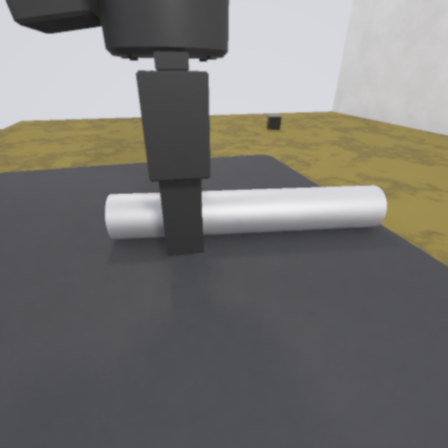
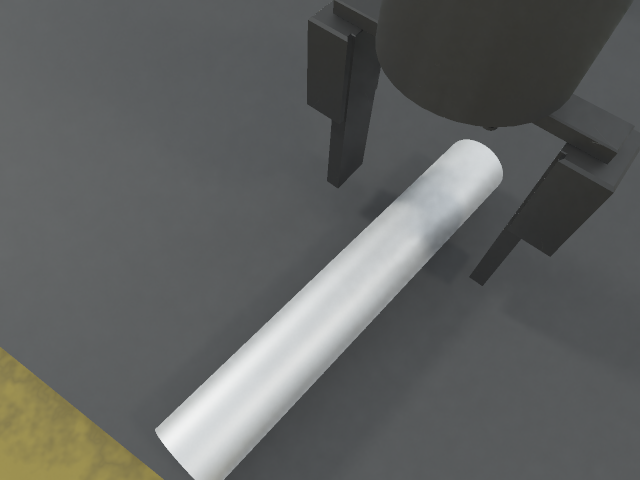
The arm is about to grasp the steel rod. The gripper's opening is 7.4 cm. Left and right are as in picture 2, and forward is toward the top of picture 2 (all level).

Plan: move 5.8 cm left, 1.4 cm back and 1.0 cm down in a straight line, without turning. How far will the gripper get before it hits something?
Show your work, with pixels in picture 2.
Path of the gripper's tip: [412, 217] to [289, 251]
Height above the table: 1.5 cm to 0.4 cm
After 3.1 cm, a finger hits the steel rod at [428, 259].
Answer: About 3.1 cm
